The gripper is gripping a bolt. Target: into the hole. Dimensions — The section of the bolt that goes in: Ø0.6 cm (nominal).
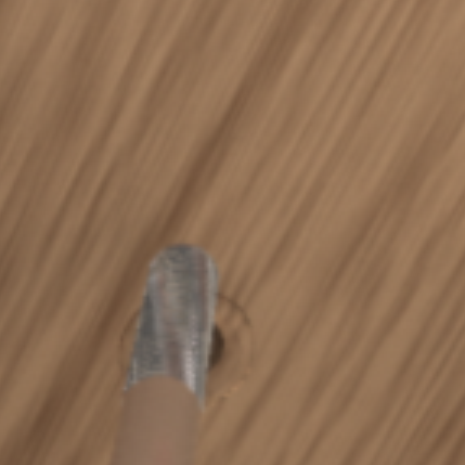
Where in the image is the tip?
x=184, y=273
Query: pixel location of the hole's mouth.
x=188, y=355
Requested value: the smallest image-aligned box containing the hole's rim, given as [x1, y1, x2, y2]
[150, 321, 226, 388]
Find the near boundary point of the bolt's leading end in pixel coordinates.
x=174, y=242
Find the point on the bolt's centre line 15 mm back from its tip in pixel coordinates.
x=170, y=355
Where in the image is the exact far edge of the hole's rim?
x=199, y=386
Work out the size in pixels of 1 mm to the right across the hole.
10.7
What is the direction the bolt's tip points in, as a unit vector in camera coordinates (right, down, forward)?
[0.00, -0.47, 0.88]
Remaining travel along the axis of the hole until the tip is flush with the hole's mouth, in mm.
8.4 mm
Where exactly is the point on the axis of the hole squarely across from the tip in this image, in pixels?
x=204, y=402
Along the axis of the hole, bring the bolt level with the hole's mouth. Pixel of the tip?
x=169, y=230
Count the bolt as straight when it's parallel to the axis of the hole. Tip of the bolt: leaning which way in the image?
Right
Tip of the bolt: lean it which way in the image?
Left
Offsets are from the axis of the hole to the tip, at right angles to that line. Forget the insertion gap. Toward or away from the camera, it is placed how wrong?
Too much toward the camera
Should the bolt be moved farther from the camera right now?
Yes
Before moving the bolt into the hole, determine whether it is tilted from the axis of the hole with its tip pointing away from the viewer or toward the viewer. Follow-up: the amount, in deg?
Away, 6°
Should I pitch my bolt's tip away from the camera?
No.
